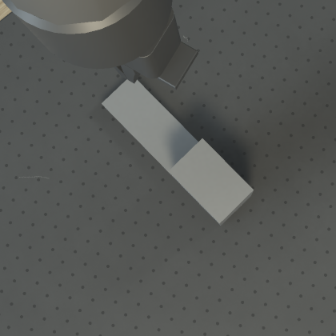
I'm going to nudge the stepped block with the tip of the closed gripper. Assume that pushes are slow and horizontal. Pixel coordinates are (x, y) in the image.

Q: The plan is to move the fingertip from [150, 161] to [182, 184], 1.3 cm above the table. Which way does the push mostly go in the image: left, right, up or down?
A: right

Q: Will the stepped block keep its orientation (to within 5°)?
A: No
